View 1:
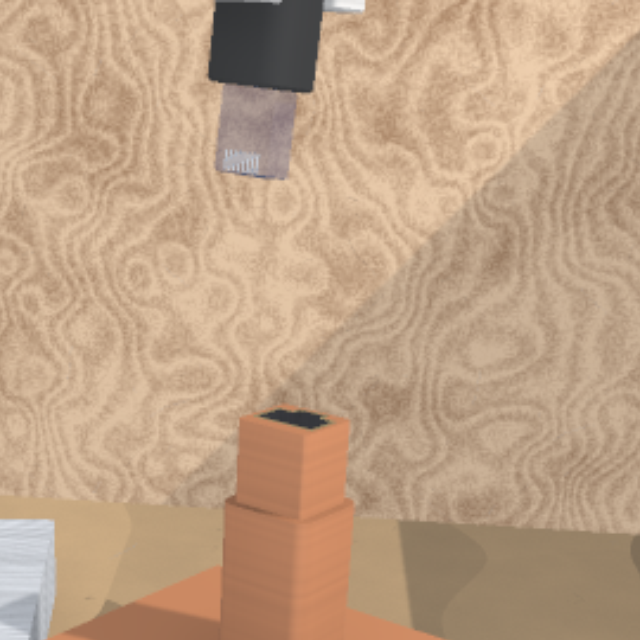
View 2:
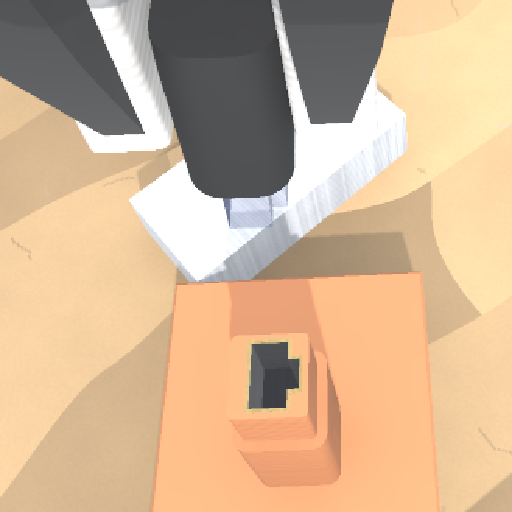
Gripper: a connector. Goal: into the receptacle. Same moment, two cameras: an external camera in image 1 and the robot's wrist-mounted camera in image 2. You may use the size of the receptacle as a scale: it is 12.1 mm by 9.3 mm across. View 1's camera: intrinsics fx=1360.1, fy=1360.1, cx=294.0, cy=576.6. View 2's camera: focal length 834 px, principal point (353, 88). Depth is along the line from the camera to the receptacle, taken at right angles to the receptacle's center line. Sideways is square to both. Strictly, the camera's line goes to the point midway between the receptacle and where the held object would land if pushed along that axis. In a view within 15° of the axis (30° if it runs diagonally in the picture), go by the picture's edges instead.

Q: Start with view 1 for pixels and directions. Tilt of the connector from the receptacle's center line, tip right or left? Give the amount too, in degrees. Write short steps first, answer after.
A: Tip at (250, 175)
20 mm back along its center line: (263, 57)
If it were straight, that would be at (255, 56)
The difference has a component of 7.5 px right
At about 5.71 px/mm, that's 7.5 / 5.71 = 1.3 mm
Its top leans asin(1.3 / 20) = 4° that way, so its tip points left
=> left, 4 degrees

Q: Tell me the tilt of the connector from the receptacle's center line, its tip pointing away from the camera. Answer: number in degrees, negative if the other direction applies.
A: -3

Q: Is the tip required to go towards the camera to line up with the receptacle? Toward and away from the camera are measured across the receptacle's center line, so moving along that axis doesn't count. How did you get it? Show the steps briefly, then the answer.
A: View 1: tip at (250, 175), receptacle at (294, 419)
View 2: tip at (252, 195), receptacle at (268, 374)
Let g be the gap along the axis, d the offset away from view 1's camera, and s the offset to the right in view 1
s ≈ -10.3 mm
In view 1 it looks 43.1 mm out along the axis: 0.96 g + 0.27 d + 0.01 s = 43.1
In view 2 it looks 9.8 mm across the axis (right is positive): 0.99 d + 0.14 s = 9.8
Solving: g = 41.8 mm, d = 11.4 mm
=> yes
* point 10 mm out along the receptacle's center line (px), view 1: (298, 365)
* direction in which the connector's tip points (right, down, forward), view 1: [-0.12, 0.94, 0.32]
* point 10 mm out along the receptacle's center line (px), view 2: (260, 357)
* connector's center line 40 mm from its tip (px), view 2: (223, 36)
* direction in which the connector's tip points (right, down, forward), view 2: [-0.01, 0.57, 0.82]
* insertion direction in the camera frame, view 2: [0.07, 0.59, 0.80]
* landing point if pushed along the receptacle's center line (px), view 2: (287, 297)
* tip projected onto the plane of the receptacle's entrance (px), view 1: (241, 400)
